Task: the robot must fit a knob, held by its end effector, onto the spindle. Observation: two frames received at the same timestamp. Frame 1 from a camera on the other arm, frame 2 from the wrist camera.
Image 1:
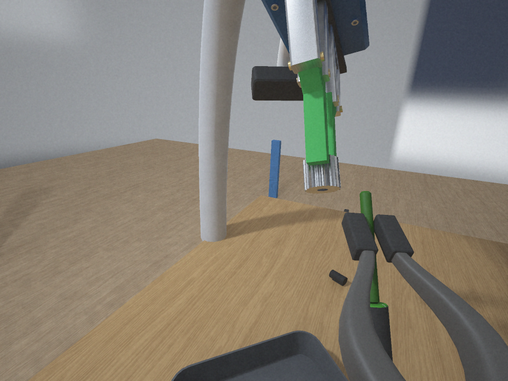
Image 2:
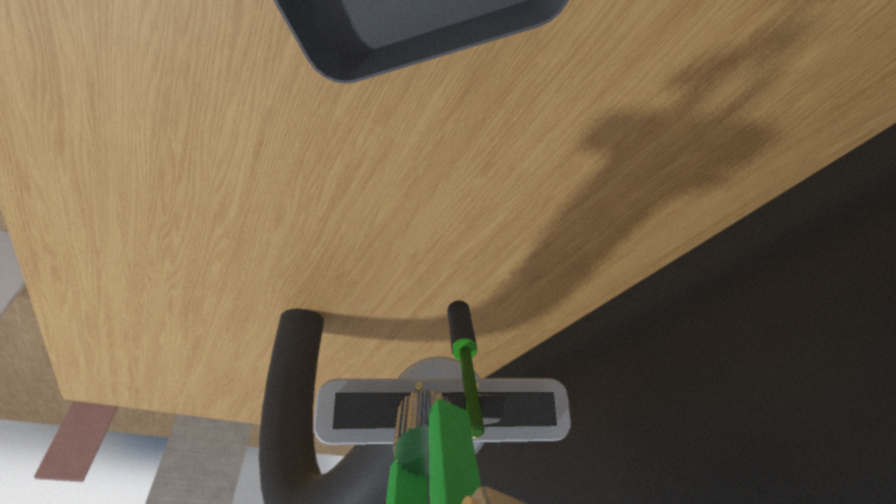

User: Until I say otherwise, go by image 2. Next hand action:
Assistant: Tilt the knob's back end 2° away from the camera, pivoting on its leading end. Shift the knob 17.8 mm right and 13.4 mm away from the camera. Then guide it straight on.

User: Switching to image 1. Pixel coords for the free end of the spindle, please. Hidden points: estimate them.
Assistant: [365, 191]

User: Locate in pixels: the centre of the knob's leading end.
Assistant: [322, 189]

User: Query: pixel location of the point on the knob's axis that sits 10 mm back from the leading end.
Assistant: [321, 172]

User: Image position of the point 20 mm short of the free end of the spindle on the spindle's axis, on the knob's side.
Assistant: [362, 155]

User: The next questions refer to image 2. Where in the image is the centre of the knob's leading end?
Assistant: [426, 413]

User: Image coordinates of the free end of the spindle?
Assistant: [477, 433]

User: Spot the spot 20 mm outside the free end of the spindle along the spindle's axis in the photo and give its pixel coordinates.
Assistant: [484, 478]

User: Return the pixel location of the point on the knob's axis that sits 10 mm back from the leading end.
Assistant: [425, 434]

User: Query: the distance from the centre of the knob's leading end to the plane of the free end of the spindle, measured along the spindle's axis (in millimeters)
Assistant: 2.9 mm

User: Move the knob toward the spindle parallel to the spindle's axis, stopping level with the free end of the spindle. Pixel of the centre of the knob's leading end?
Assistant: [426, 408]

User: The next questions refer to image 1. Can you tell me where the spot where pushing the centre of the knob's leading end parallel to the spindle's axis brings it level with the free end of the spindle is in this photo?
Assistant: [322, 194]
